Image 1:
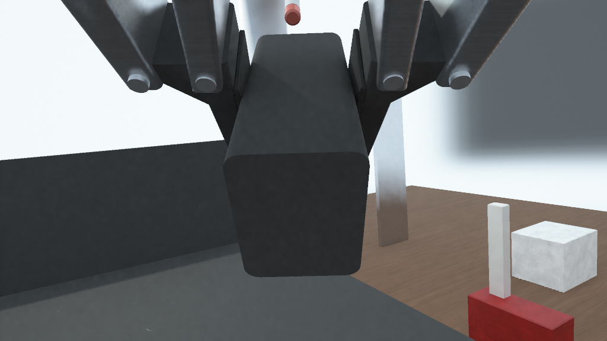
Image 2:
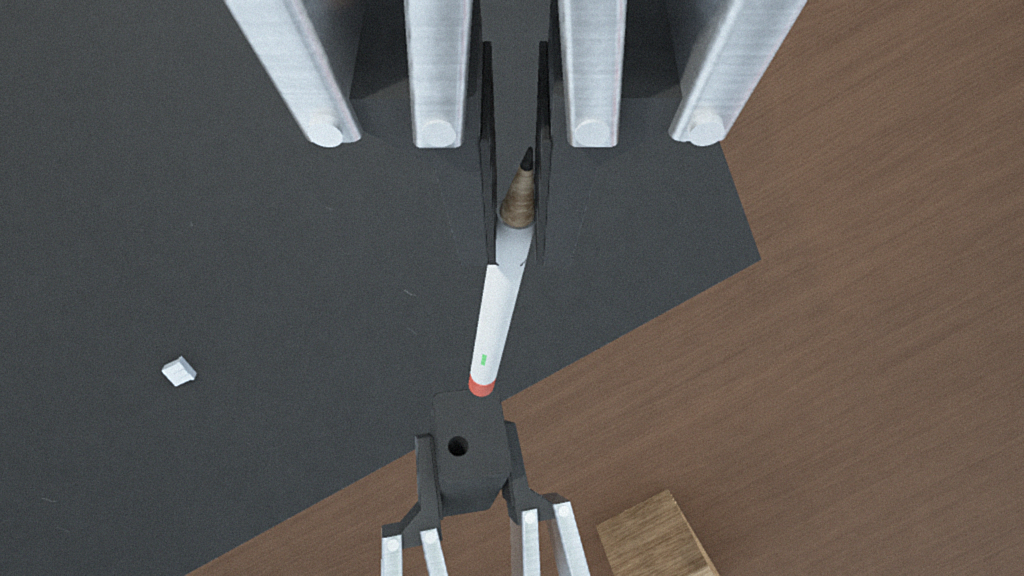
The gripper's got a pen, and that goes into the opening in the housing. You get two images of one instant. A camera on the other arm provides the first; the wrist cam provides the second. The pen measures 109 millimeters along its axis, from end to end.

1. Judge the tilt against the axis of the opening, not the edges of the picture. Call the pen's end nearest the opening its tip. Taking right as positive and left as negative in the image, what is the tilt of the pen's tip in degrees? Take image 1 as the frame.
2°

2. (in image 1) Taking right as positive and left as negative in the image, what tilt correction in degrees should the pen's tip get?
-2°
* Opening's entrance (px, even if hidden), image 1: (282, 73)
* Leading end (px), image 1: (292, 18)
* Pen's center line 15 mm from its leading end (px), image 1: (292, 9)
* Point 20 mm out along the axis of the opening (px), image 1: (284, 52)
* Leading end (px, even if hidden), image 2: (481, 385)
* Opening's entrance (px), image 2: (458, 446)
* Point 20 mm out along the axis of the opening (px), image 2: (462, 430)
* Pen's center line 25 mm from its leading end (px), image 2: (487, 353)
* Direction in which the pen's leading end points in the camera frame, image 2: [-0.12, 0.49, 0.86]
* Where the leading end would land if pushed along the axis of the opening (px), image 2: (463, 445)
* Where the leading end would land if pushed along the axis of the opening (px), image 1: (288, 73)

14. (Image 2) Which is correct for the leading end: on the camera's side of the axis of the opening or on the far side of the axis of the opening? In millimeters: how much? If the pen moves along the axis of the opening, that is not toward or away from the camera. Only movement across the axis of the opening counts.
0.8 mm to the far side

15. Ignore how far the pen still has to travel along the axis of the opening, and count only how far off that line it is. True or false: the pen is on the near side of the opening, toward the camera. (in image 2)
False
